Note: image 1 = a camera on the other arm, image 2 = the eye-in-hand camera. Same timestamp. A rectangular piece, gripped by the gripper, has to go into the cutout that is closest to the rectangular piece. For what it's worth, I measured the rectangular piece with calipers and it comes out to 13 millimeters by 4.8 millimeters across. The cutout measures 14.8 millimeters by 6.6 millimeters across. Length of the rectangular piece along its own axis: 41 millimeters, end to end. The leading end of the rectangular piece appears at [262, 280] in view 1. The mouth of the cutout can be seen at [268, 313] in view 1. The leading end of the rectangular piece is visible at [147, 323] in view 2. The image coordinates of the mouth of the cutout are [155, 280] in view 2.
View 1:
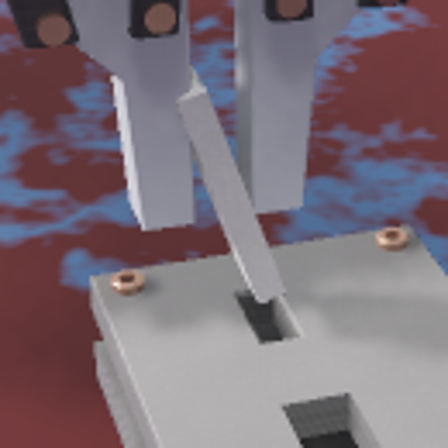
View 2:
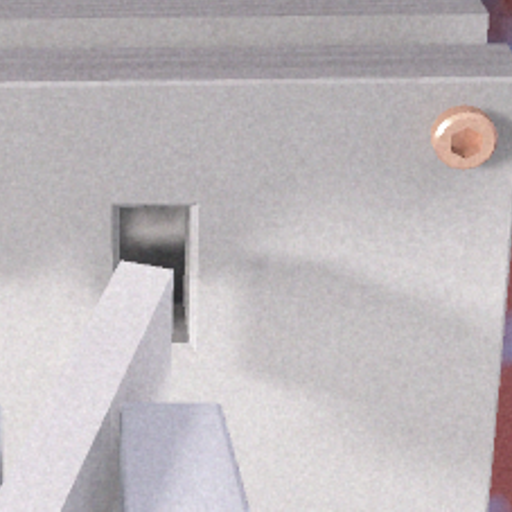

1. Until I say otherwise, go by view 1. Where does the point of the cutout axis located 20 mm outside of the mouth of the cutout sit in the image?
[268, 210]
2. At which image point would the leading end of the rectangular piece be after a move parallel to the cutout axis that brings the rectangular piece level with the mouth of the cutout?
[262, 315]
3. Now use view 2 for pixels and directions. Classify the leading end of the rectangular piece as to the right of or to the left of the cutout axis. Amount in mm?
left, 1 mm
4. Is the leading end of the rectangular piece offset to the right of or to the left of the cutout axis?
left
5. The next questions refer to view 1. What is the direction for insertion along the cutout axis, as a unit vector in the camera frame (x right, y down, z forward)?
[-0.01, 0.83, 0.55]
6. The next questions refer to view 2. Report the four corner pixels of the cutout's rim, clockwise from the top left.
[119, 211], [191, 210], [189, 347], [119, 347]
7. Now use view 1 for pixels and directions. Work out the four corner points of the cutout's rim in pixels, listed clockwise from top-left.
[236, 293], [274, 287], [301, 334], [262, 341]
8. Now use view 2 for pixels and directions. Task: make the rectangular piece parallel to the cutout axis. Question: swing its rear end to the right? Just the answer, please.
yes
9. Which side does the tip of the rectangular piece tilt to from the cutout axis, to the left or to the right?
right
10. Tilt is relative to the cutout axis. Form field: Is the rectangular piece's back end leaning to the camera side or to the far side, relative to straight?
The back end leans 2° to the camera side.
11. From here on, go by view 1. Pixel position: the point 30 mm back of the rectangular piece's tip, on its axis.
[203, 133]
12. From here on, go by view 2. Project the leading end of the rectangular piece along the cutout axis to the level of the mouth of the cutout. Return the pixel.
[144, 280]
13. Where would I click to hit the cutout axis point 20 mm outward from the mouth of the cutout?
[168, 418]
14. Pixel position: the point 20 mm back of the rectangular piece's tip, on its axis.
[80, 466]
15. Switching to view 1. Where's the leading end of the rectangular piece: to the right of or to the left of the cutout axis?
left
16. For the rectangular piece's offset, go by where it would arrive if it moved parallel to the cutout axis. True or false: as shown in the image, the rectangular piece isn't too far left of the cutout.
False
